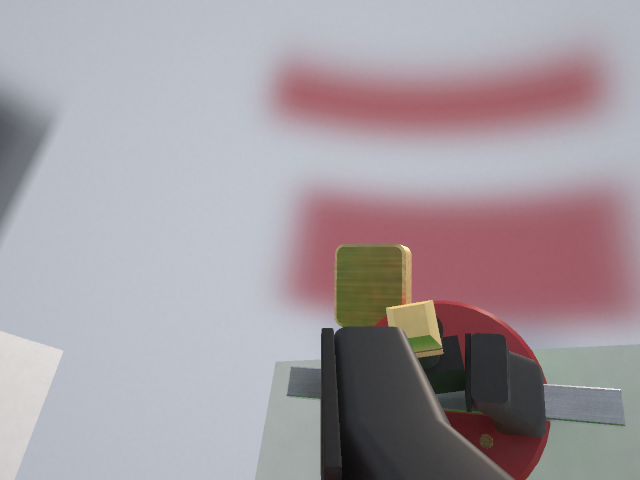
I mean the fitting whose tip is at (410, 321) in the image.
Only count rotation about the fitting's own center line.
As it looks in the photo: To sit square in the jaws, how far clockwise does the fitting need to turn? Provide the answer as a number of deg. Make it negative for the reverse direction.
12
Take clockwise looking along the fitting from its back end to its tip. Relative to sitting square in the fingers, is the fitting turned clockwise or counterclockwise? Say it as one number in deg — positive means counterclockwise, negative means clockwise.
-12
